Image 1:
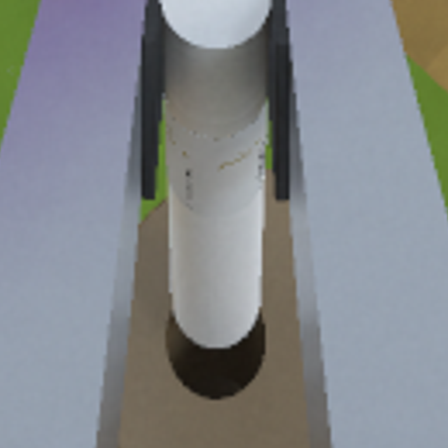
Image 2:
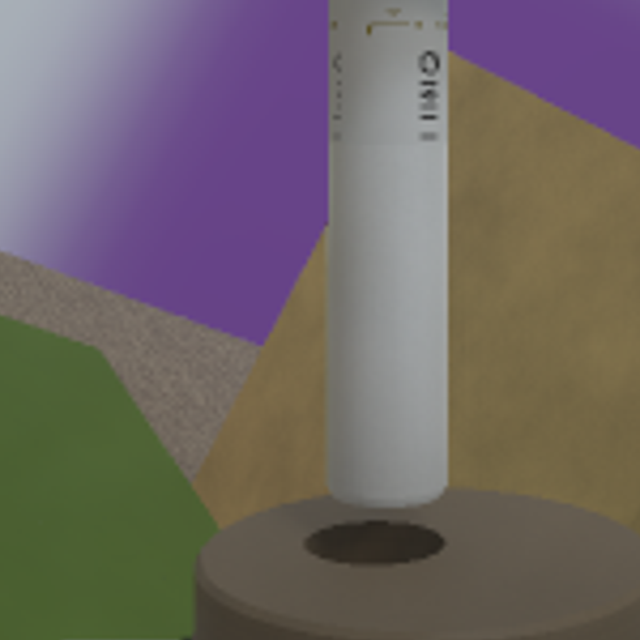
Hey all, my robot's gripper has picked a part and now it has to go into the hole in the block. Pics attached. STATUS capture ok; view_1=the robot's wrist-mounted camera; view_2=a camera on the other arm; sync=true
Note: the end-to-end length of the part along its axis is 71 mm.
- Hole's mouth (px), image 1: (215, 337)
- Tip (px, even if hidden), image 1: (215, 298)
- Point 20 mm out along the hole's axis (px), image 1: (216, 268)
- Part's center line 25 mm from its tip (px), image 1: (215, 206)
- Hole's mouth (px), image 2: (374, 542)
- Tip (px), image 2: (386, 492)
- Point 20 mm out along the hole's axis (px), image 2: (375, 338)
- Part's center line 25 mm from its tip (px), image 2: (387, 244)
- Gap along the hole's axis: 4.1 mm
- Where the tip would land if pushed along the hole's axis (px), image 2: (386, 533)
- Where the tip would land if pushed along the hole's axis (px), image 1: (215, 312)

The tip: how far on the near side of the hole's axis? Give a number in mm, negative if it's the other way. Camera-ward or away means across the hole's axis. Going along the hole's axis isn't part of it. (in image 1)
-3.0

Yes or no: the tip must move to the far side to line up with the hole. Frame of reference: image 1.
No
